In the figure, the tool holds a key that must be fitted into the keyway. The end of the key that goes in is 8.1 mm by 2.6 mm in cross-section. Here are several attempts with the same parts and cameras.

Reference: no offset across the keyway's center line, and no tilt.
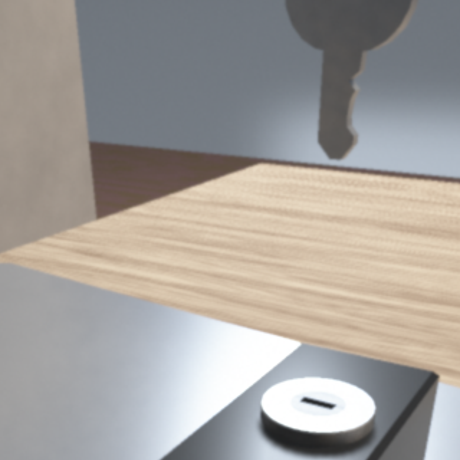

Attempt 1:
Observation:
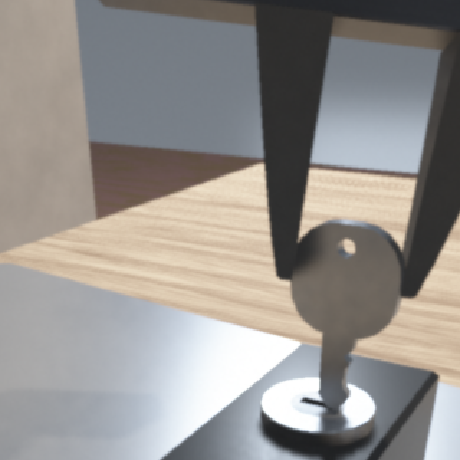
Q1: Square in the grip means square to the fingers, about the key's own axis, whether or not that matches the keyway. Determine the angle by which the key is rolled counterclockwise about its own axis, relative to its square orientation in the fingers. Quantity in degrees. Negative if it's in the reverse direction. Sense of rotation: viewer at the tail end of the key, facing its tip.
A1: -22

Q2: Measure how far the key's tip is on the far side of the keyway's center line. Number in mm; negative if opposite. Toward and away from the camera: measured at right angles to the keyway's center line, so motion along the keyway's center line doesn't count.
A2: -2

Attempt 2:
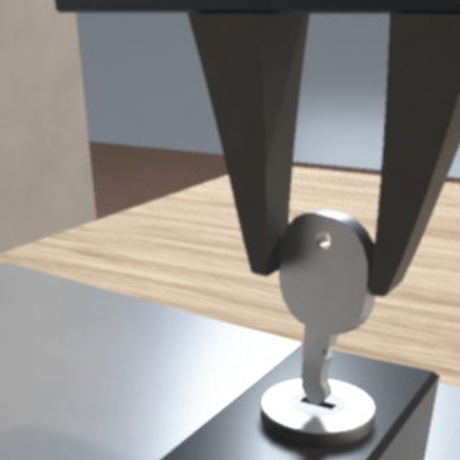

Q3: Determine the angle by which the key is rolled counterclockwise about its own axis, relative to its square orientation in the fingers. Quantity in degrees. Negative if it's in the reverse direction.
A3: -19

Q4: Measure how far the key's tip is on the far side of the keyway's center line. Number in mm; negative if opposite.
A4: -4

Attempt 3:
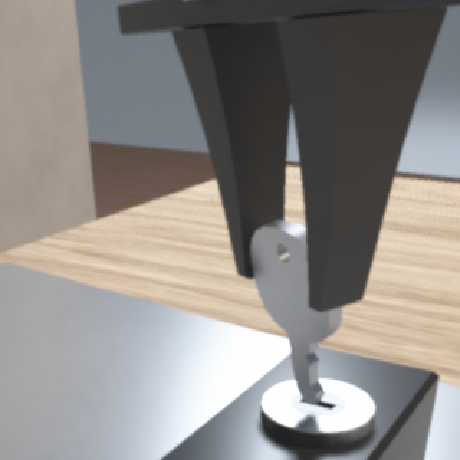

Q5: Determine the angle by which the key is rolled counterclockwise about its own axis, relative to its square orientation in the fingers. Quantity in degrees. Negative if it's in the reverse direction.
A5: +5

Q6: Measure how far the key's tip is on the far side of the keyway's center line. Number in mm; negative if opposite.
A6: -4

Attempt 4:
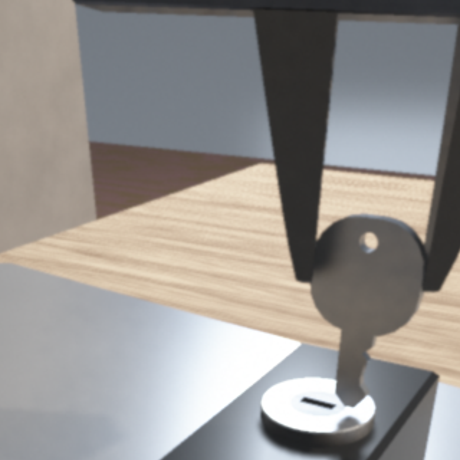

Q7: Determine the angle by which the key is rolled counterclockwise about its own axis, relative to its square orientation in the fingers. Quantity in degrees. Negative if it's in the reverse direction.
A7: -21

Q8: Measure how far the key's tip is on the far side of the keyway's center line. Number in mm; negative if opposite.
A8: -3

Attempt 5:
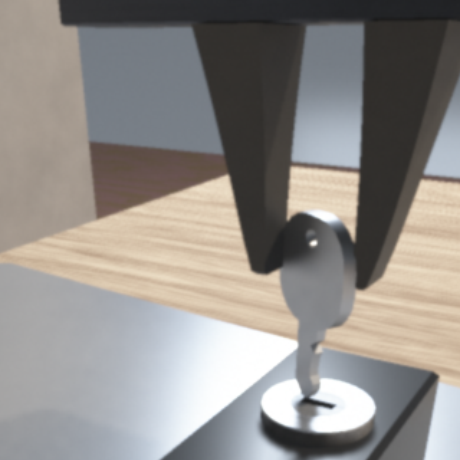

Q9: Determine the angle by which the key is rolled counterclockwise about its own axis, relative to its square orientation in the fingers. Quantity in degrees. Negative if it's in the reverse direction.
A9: -31

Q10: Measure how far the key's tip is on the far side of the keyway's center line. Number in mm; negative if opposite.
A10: +3
